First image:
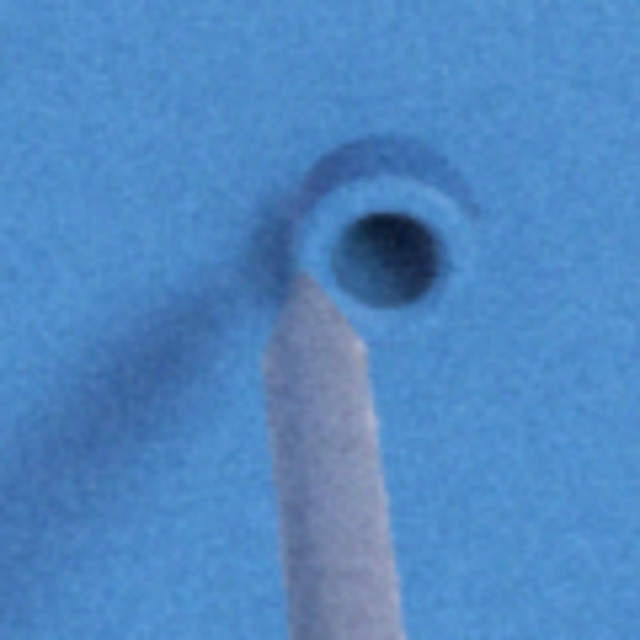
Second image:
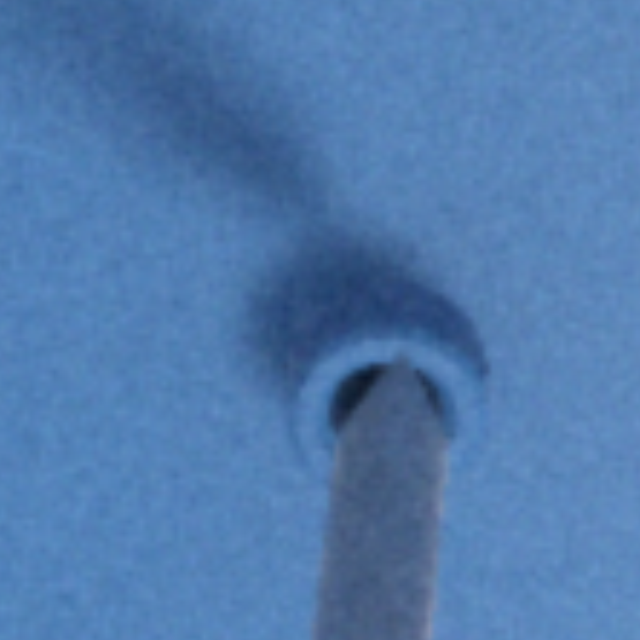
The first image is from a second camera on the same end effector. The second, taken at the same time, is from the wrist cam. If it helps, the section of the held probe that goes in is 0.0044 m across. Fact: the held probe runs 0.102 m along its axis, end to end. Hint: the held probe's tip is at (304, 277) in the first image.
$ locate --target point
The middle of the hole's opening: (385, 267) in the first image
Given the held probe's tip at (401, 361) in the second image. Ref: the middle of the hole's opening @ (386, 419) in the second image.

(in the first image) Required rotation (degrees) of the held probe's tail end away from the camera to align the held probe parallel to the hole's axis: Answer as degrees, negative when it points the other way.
-4

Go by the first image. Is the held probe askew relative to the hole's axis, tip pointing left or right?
left

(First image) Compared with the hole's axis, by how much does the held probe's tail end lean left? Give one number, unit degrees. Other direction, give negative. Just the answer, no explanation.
-3

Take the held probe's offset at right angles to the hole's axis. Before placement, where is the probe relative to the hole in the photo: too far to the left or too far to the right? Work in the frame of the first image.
It's too far to the left.

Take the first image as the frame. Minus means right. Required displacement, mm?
-3.6 mm

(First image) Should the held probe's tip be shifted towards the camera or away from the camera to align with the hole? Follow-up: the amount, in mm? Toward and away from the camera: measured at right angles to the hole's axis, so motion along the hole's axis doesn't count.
0.5 mm away

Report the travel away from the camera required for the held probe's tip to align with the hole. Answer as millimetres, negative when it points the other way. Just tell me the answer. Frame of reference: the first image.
0.5

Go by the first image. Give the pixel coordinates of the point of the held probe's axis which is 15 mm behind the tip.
(327, 473)

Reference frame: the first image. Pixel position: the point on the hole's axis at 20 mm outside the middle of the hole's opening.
(397, 507)

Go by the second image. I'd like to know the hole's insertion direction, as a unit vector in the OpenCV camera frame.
[0.06, -0.63, 0.77]

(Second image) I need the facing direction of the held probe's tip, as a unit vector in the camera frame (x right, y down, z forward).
[0.12, -0.67, 0.73]

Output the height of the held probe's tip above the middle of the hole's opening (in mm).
1.5

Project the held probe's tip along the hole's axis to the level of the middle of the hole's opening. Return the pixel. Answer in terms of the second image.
(401, 343)

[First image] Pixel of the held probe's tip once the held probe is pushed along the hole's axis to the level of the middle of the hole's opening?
(304, 260)
